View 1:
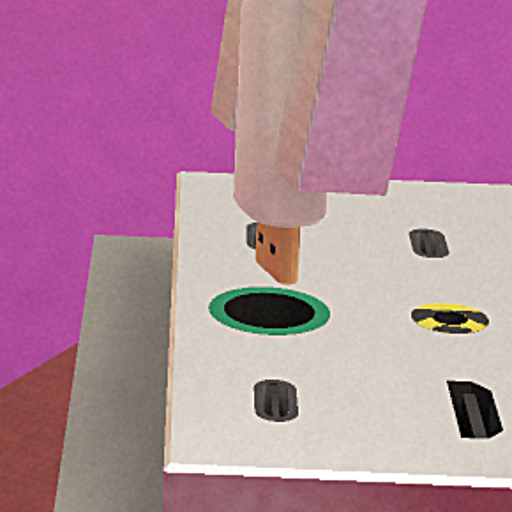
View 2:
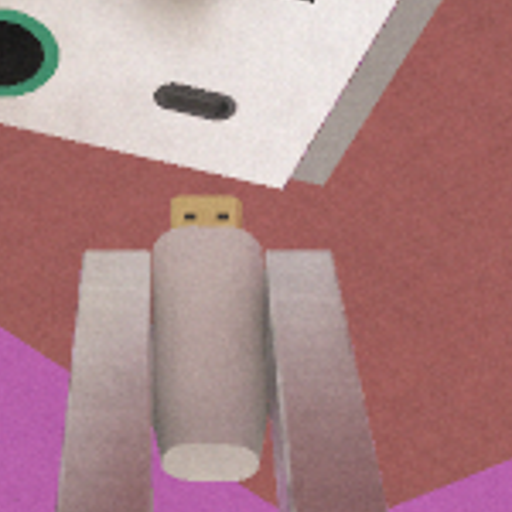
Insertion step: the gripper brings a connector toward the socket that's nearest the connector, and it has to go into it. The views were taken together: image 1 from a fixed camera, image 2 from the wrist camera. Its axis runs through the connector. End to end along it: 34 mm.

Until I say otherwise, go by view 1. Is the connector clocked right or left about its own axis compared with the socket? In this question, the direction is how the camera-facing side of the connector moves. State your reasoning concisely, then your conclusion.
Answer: Across its tip, its midline runs from (265, 273) to (287, 271)
Matched to the socket, that would run from (264, 271) to (287, 272)
So it's rolled about 19° right
Answer: Right
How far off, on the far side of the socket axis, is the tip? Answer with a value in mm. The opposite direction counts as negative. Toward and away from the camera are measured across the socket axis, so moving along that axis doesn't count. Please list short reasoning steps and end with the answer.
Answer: View 1: tip at (276, 272), socket at (275, 400)
View 2: tip at (206, 202), socket at (195, 101)
Let g be the gap along the axis, d the offset away from view 1's camera, and s the offset to the right in view 1
s ≈ -0.6 mm
In view 1 it looks 13.4 mm out along the axis: 0.91 g + 0.42 d = 13.4
In view 2 it looks 0.8 mm across the axis (right is positive): -0.91 d + 0.42 s = 0.8
Solving: g = 15.3 mm, d = -1.2 mm
Answer: -1.2
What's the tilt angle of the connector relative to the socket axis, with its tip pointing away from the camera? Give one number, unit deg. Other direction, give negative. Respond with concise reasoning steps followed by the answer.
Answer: If it were straight, the connector would be seen about 68° from end-on
It's seen about 70° from end-on
Its rear end leans 70 - 68 = 2° away from the camera, so its tip points toward the camera
Answer: -2
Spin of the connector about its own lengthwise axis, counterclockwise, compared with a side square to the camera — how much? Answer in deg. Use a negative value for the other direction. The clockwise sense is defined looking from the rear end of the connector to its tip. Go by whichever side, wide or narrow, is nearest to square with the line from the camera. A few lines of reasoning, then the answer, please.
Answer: Across its tip, its midline runs from (265, 273) to (287, 271)
Square to the camera, that would run from (264, 271) to (288, 272)
So it's rolled about 22° counterclockwise
Answer: +22
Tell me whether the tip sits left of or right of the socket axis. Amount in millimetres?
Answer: Left, 0.6 mm
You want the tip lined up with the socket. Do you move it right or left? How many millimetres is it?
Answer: Right, 0.6 mm
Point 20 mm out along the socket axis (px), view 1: (284, 227)
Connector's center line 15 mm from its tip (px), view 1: (282, 137)
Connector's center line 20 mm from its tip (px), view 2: (208, 344)
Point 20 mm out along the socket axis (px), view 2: (200, 227)
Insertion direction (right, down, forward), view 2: [0.02, -0.70, 0.72]
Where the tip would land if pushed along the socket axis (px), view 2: (202, 107)
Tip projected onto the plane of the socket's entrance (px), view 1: (270, 404)
